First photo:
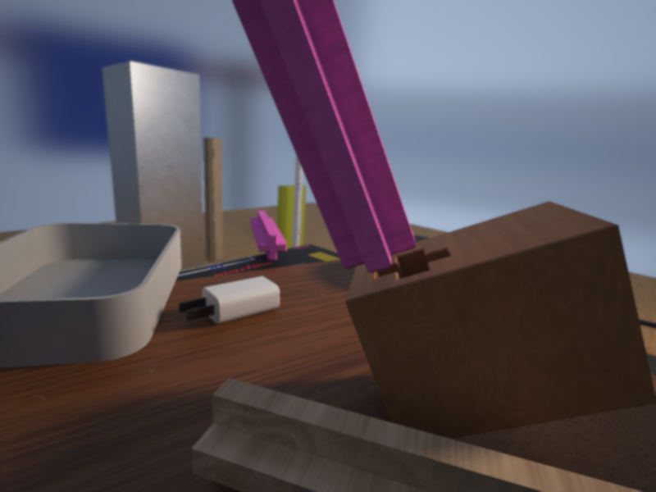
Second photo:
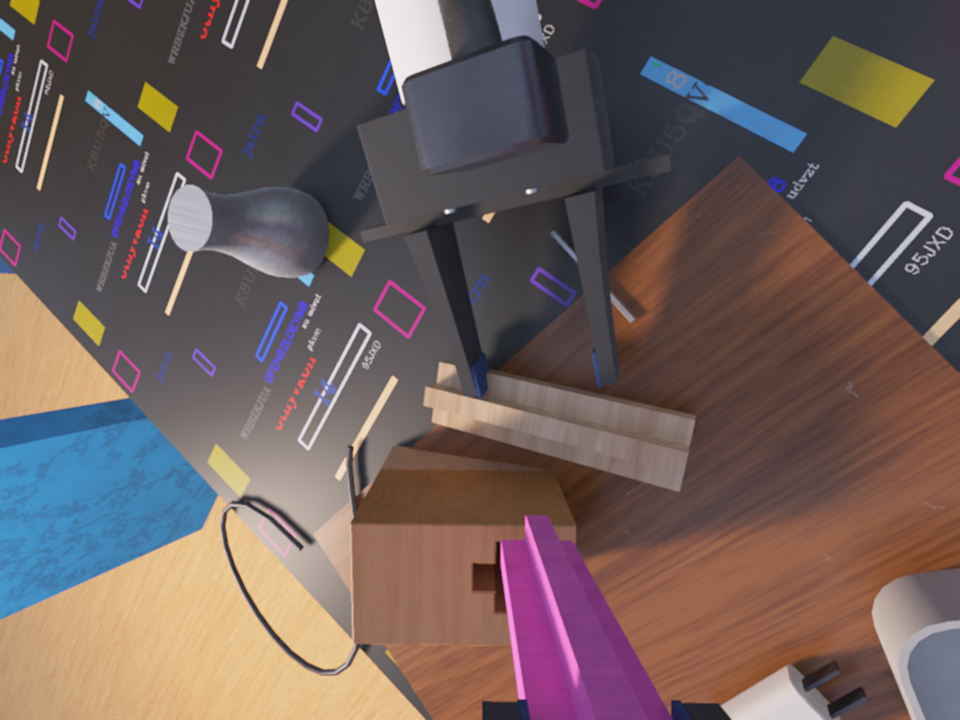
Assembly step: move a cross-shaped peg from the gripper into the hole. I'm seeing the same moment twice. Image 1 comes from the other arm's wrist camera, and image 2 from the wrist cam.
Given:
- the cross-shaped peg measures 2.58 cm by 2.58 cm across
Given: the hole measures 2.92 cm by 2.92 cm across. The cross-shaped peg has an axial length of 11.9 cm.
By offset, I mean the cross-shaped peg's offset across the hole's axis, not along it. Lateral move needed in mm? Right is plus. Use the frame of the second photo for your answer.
-11.4 mm
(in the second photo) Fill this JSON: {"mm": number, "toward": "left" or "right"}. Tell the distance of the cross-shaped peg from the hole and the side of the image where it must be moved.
{"mm": 11.4, "toward": "left"}
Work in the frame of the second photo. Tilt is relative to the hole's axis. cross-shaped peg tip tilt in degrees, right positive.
-2
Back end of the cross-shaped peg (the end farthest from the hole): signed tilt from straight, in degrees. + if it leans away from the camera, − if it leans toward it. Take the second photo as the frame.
-8°
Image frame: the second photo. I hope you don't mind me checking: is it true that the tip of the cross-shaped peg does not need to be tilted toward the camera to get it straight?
No
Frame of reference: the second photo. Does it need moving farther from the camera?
Yes.
